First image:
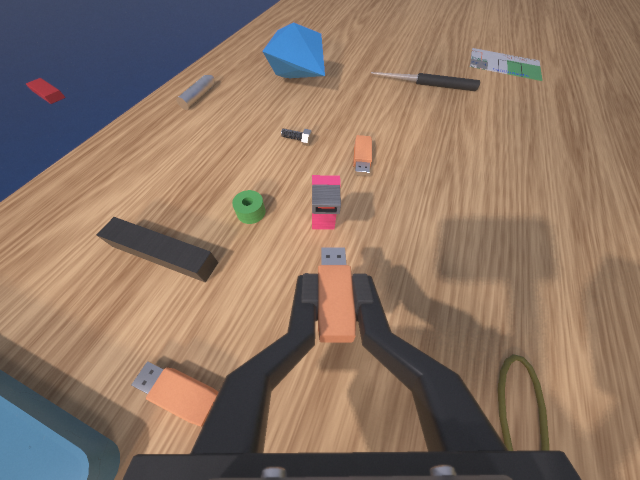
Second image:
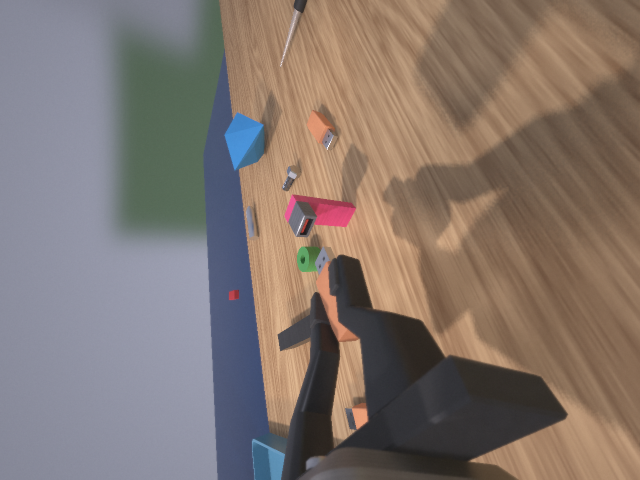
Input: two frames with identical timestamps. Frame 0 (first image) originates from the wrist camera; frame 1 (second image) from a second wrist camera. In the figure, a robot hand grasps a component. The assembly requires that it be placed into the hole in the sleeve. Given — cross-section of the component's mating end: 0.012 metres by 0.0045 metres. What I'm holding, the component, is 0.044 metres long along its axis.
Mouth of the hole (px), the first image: (326, 209)
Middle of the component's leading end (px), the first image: (332, 249)
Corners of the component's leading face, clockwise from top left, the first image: (321, 246), (345, 247), (344, 252), (320, 252)
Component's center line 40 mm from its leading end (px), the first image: (336, 329)
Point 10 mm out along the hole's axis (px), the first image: (326, 224)
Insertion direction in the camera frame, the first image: [0.00, -0.86, 0.51]
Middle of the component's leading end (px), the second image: (322, 255)
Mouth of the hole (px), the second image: (306, 227)
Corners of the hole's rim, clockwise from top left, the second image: (306, 218), (313, 218), (306, 235), (299, 234)
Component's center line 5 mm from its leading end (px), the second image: (325, 262)
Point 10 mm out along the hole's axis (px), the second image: (312, 237)
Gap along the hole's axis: 0.0275 m
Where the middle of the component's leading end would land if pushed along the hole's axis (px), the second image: (303, 222)
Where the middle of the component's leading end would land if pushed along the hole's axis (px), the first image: (331, 206)
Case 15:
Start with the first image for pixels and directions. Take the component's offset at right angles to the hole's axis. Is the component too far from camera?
No
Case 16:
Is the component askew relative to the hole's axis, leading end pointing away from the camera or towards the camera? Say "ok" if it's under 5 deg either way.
Away
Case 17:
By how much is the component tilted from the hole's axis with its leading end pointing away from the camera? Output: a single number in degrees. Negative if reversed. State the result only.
7
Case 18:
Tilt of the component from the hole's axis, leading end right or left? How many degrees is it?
Left, 1 deg
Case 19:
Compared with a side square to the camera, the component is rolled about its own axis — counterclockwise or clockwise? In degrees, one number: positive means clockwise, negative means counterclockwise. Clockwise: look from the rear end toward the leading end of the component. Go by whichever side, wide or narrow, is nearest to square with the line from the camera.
5
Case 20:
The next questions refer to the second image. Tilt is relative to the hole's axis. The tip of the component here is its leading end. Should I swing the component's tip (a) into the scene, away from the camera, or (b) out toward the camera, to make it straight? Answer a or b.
b
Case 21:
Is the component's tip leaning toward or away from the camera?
It's leaning away from the camera.
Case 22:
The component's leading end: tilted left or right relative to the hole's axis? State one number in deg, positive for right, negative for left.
5
